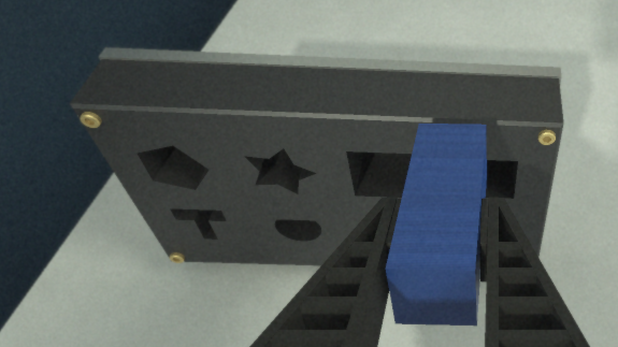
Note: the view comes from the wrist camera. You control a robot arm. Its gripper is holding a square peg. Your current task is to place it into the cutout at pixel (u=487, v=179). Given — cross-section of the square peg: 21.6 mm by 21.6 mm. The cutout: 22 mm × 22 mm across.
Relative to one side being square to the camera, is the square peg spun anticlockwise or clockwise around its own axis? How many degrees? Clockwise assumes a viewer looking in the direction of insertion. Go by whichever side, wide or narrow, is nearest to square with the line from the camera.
9 degrees anticlockwise

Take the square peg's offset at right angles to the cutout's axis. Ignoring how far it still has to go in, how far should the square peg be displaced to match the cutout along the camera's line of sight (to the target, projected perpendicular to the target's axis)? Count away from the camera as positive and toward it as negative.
+29.2 mm

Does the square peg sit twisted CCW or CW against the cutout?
It sits twisted 3° CCW.

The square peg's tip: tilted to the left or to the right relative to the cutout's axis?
Right

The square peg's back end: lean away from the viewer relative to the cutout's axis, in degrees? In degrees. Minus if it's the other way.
-9

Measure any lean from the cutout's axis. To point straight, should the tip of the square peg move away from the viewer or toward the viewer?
toward

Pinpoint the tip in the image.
[454, 150]

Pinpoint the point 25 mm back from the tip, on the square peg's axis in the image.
[447, 200]

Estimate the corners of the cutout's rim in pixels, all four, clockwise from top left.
[459, 158], [518, 161], [513, 198], [458, 196]

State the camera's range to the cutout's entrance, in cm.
22.8 cm

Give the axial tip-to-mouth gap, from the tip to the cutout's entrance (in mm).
13.5

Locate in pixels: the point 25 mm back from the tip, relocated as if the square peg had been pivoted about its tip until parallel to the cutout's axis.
[449, 209]
